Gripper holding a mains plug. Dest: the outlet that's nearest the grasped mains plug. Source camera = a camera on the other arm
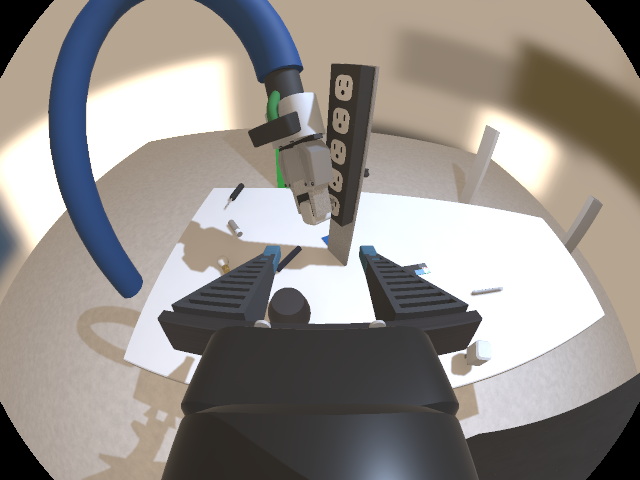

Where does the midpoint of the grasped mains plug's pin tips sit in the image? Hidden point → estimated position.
[332, 203]
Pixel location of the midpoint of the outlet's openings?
[332, 205]
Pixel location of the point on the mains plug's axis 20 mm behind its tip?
[321, 208]
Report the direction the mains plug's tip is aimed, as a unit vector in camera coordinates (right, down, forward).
[0.78, -0.40, 0.48]
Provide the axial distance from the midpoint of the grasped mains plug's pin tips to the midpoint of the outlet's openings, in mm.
0.4
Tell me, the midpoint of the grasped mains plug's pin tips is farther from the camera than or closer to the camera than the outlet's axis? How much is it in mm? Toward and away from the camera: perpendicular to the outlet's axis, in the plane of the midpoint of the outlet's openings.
Hard to tell from this view: probably between 5.0 mm closer and 7.0 mm farther. A closer look or another angle would help.
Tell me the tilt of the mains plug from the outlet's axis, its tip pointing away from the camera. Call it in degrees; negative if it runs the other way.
+2
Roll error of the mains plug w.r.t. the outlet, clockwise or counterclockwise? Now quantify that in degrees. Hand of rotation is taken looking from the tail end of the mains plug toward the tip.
Hard to tell from this view: probably between 14° counterclockwise and 51° counterclockwise. I'd look again from closer, or from another side.
